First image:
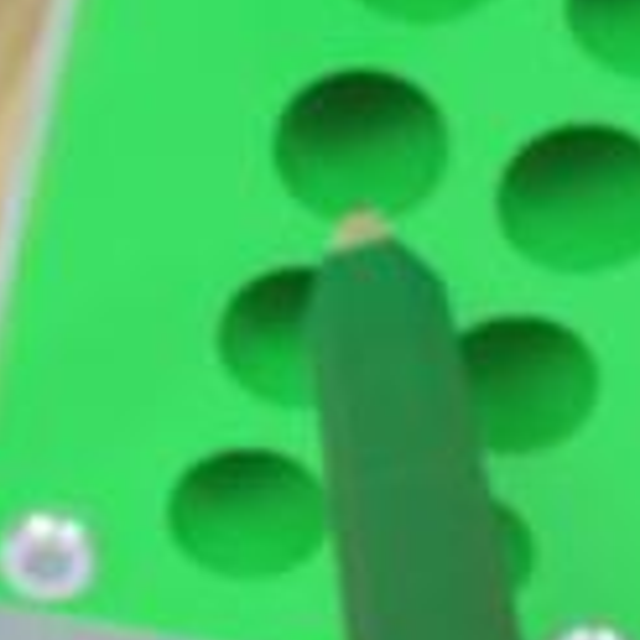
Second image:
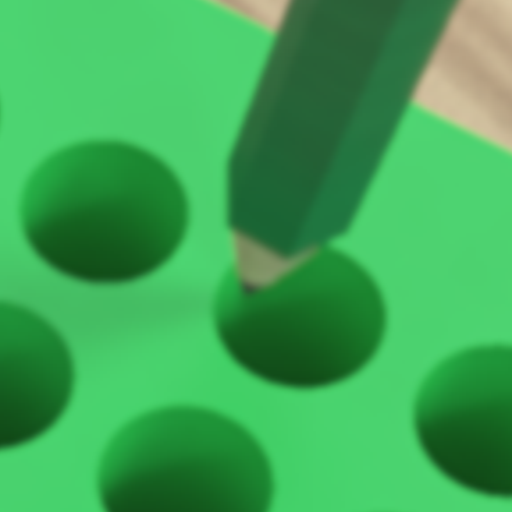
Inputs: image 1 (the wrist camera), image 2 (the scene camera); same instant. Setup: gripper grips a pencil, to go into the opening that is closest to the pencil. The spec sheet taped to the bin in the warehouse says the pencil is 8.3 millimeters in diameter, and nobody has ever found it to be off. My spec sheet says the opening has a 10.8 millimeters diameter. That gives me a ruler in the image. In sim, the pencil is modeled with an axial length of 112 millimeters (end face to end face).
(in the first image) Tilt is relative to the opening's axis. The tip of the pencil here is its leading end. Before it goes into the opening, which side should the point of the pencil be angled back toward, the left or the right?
It should be angled back toward the right.

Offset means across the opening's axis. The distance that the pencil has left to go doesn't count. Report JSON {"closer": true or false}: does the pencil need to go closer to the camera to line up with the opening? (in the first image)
{"closer": true}

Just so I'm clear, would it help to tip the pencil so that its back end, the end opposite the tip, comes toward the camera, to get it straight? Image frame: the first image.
No

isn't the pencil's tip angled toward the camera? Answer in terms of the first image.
no
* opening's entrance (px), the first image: [361, 148]
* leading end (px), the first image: [359, 207]
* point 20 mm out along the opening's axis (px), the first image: [369, 325]
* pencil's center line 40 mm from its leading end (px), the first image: [419, 562]
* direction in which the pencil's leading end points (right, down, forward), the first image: [-0.10, -0.50, 0.86]
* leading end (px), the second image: [248, 288]
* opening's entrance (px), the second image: [299, 313]
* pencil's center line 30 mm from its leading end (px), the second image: [354, 41]
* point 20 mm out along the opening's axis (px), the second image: [350, 137]
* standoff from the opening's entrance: 1 mm
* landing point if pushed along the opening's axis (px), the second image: [245, 297]
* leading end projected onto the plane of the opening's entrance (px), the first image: [358, 198]

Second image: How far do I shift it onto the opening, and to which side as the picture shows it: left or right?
3 mm to the right
